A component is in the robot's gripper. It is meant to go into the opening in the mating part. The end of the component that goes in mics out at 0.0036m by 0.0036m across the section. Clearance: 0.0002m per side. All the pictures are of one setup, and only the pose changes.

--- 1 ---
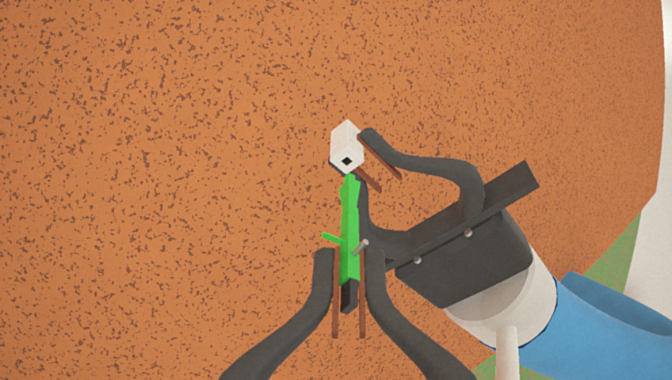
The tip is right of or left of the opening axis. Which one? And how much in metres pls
Right, 0.0011 m
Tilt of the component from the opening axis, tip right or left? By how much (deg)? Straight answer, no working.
0°
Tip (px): (349, 176)
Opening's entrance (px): (346, 161)
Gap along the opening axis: 0.0119 m

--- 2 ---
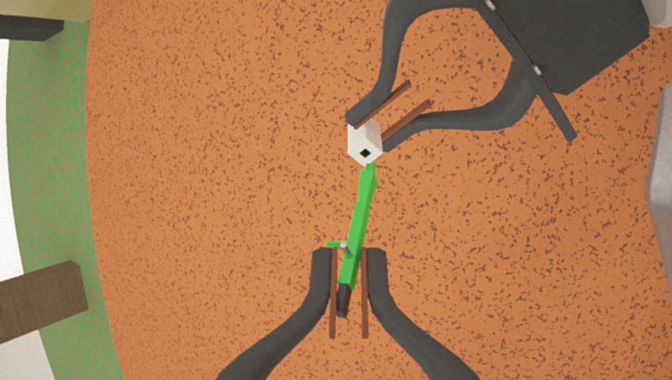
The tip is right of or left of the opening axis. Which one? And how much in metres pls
Right, 0.0021 m
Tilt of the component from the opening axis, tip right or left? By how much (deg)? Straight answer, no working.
Right, 12°
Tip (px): (371, 165)
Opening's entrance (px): (365, 153)
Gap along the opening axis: 0.0117 m
